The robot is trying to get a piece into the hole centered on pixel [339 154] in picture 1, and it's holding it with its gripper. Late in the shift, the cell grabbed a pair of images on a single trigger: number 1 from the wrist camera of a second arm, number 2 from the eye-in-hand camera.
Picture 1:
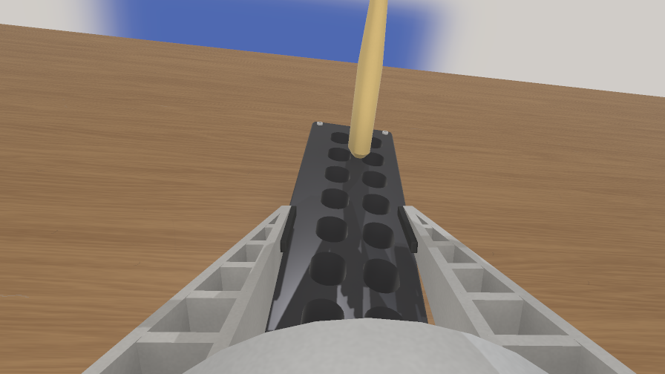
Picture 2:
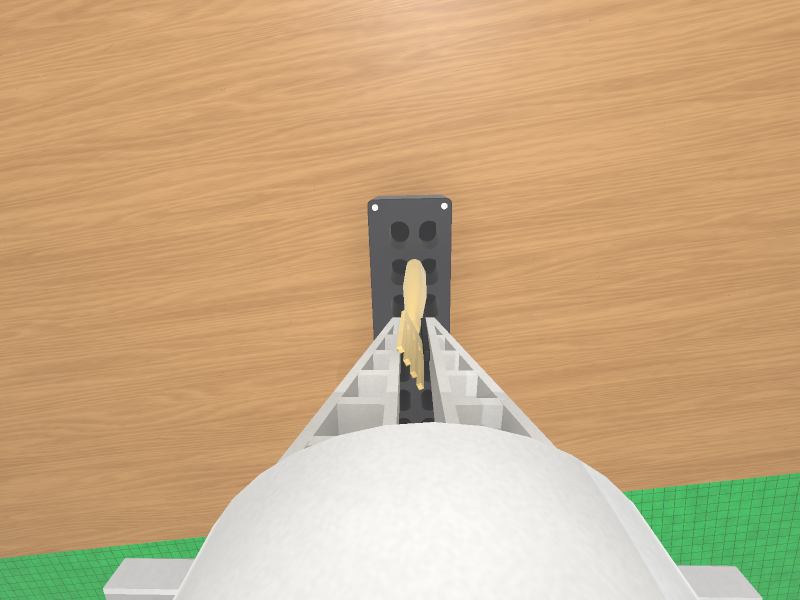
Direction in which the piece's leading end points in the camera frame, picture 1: [-0.09, 0.86, 0.50]

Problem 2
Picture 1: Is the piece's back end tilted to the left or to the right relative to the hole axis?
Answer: Left

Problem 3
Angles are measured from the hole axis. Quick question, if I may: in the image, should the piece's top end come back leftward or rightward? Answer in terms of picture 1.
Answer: It should come back 2° rightward.

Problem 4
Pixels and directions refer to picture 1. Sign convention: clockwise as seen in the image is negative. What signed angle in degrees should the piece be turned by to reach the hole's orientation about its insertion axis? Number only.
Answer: -25

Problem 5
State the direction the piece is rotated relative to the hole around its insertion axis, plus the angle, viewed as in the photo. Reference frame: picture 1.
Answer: counterclockwise, 25°

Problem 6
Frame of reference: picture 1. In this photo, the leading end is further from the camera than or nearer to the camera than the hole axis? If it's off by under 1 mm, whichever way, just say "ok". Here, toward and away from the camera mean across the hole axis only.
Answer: Further

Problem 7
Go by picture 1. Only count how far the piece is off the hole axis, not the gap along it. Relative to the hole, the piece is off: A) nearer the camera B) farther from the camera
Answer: B
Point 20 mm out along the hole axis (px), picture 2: (399, 279)
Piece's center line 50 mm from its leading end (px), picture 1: (368, 76)
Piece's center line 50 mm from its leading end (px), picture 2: (415, 288)

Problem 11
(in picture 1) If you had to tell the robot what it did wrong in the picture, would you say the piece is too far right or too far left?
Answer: I'd say it's too far right.

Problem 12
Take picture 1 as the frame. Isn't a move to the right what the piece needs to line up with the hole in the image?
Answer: No
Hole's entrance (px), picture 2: (400, 272)
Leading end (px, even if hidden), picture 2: (416, 269)

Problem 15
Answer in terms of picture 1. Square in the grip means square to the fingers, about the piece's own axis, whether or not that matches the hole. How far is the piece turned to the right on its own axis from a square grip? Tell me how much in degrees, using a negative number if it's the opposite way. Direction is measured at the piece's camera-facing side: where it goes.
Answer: 26
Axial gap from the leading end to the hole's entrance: 0 mm
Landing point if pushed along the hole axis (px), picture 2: (416, 268)
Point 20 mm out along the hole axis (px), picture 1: (343, 124)
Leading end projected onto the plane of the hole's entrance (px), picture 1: (357, 155)
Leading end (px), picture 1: (358, 154)
